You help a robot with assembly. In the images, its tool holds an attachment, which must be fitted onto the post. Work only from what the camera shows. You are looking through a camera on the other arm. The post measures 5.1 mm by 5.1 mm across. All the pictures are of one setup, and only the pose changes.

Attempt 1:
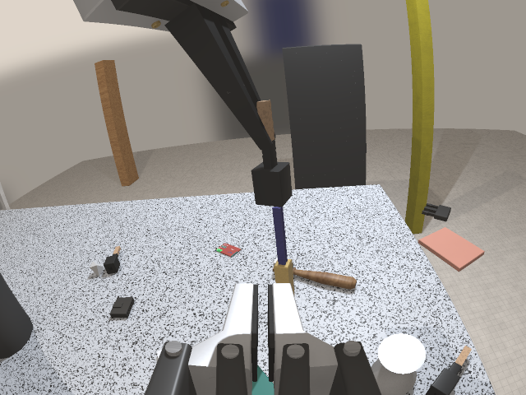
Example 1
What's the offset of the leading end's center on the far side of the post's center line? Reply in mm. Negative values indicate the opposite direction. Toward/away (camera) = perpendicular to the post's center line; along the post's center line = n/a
-8
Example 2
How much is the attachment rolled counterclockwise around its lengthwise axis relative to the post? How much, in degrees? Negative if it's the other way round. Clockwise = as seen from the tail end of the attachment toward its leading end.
-4
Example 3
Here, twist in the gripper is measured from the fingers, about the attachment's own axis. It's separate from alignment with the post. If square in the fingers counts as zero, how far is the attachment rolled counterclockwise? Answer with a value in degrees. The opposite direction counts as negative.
-15
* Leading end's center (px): (274, 199)
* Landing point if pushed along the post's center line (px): (275, 212)
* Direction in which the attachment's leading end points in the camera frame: [0.11, 0.91, 0.39]

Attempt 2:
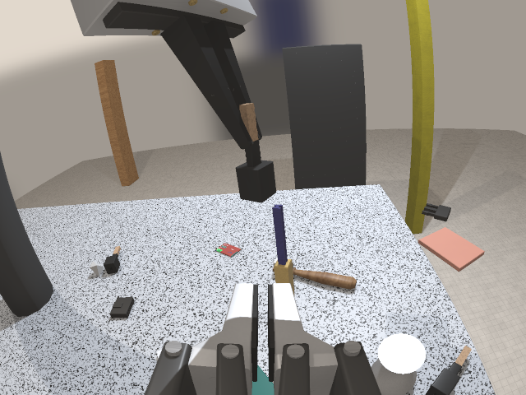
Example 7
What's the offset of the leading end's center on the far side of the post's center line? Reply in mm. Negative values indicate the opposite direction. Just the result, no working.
4
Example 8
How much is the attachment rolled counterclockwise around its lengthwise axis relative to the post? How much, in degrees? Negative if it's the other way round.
-14
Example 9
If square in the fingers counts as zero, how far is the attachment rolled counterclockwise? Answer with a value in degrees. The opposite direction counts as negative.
-14
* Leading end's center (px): (258, 195)
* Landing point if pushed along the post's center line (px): (259, 205)
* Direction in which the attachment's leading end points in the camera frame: [0.11, 0.91, 0.41]

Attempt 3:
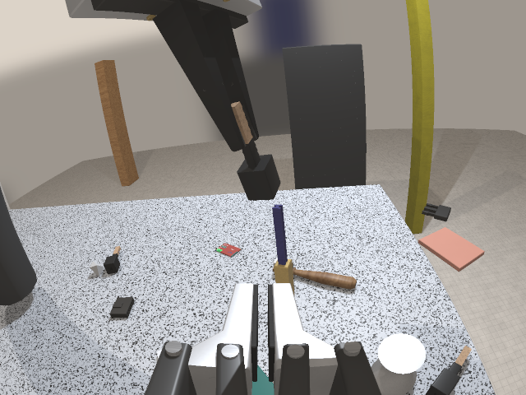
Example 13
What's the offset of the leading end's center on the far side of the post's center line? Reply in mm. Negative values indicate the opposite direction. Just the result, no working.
0
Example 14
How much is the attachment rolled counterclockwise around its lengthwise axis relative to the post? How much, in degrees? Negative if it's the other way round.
0
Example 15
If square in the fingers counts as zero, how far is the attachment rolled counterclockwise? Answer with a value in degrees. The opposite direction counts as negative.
-1
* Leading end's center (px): (264, 191)
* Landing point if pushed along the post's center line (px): (266, 207)
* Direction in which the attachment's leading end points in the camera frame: [0.29, 0.77, 0.57]

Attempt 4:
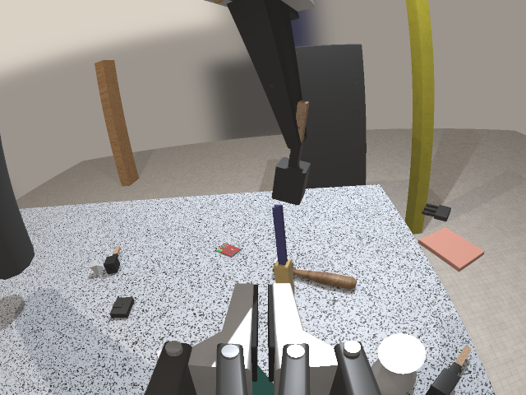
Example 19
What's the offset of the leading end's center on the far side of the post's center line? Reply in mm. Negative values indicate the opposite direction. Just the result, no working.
-3
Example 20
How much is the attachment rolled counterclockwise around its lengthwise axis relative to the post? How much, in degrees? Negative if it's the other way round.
2
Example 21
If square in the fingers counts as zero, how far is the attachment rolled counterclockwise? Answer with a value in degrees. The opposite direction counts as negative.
2
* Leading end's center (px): (288, 195)
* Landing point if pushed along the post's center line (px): (289, 207)
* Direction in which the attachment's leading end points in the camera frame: [-0.11, 0.86, 0.49]

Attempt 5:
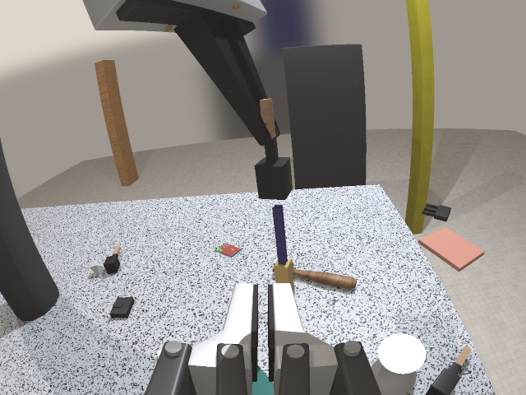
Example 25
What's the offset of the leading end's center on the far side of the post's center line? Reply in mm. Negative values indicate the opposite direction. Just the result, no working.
0
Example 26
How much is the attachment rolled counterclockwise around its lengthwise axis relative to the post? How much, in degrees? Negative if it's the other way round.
0
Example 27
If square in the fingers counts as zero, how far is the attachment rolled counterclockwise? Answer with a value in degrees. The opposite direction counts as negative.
0
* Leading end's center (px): (276, 193)
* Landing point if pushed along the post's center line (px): (277, 206)
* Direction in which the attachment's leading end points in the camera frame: [0.11, 0.91, 0.41]

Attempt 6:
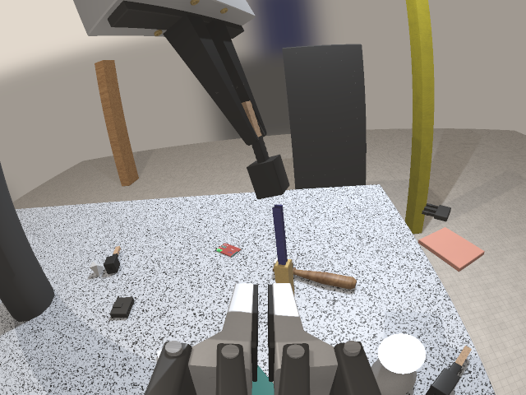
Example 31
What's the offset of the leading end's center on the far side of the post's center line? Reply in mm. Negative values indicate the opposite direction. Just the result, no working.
1
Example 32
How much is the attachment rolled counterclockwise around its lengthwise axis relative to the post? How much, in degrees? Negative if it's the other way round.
1
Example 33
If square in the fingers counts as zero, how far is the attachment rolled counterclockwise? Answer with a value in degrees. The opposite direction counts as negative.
0
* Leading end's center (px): (274, 192)
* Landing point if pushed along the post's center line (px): (275, 205)
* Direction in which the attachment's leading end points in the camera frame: [0.31, 0.91, 0.27]

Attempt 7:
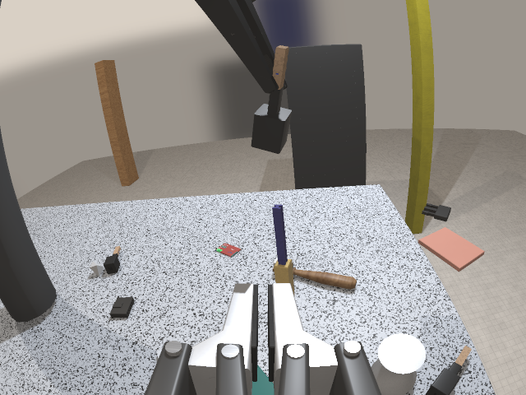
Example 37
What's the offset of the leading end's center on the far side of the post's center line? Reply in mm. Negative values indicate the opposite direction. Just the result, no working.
3
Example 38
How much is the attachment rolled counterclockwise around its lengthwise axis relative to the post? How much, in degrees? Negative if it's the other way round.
2
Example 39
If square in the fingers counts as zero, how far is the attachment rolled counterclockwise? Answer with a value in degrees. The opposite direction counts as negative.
5
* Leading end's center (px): (269, 143)
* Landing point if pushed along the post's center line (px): (275, 204)
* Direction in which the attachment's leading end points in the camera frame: [-0.11, 0.75, 0.66]

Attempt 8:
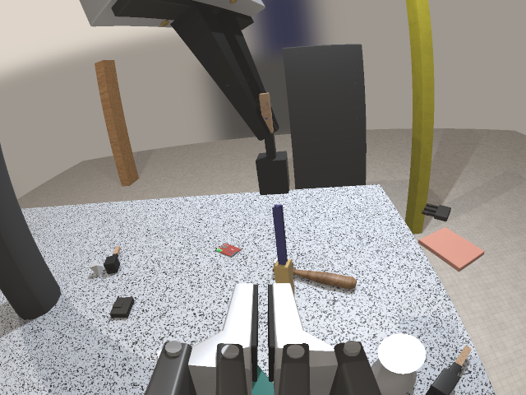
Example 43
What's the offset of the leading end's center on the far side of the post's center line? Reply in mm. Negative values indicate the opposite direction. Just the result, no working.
0
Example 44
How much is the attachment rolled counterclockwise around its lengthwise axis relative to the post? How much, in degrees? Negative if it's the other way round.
14
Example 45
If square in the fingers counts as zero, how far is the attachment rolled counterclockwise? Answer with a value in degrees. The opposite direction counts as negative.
14
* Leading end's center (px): (275, 188)
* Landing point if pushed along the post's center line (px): (277, 206)
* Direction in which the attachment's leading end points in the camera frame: [0.12, 0.90, 0.42]
